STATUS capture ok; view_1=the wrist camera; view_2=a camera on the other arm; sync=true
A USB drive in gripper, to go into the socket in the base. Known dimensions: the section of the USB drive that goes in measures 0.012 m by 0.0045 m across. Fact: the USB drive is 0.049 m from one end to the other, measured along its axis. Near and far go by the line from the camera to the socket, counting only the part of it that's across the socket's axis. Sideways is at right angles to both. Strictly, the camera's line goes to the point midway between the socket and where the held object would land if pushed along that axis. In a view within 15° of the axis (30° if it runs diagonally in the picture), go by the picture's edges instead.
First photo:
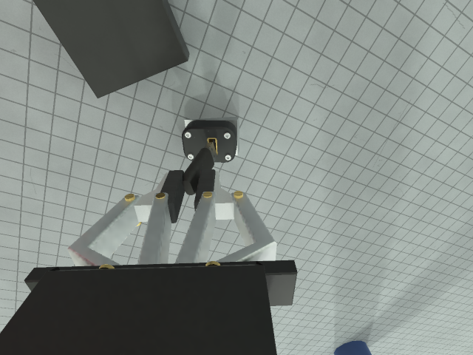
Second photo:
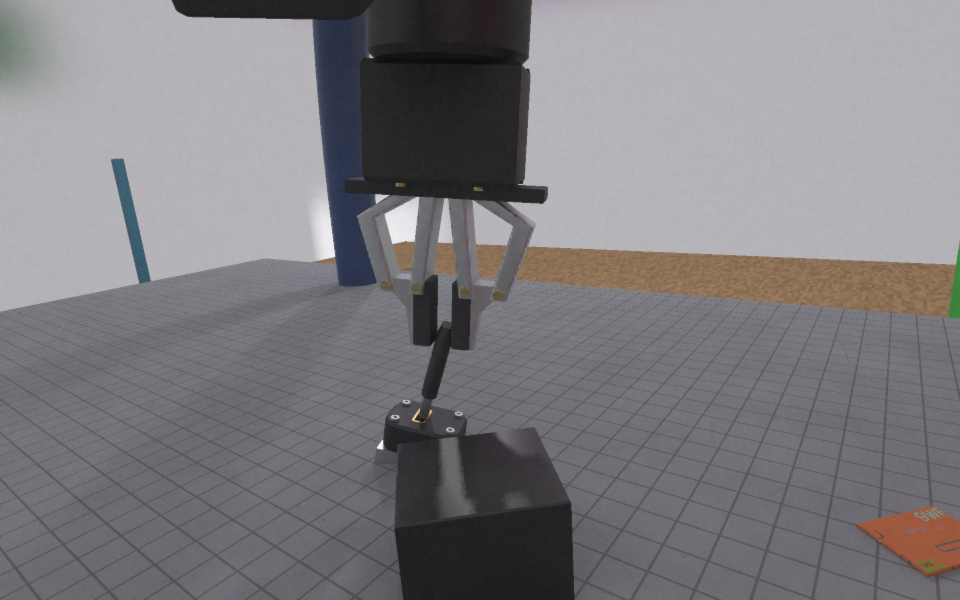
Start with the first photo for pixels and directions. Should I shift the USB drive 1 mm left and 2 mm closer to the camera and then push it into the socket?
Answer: No. Swing the USB drive's rear end 6° right and 4° closer to the camera, pivoting on its tip. Twist it 13° clockwise, as seen from its rear end. Then make that move, and slide it straight in.
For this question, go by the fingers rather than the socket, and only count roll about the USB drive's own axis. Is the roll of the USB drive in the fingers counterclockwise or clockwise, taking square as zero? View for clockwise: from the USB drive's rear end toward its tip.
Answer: Counterclockwise
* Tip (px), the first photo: (212, 149)
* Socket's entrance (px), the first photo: (212, 146)
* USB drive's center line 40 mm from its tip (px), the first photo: (193, 179)
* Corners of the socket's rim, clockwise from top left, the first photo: (208, 138), (215, 139), (216, 154), (209, 154)
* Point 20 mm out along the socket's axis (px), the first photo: (207, 159)
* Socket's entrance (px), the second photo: (422, 415)
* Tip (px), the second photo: (423, 413)
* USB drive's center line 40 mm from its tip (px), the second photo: (443, 341)
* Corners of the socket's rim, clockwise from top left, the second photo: (421, 408), (430, 411), (423, 422), (413, 420)
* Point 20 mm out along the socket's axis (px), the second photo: (426, 379)
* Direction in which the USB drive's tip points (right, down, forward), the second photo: [-0.27, 0.92, 0.28]
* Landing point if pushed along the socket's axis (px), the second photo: (423, 413)
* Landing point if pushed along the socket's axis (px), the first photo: (212, 149)
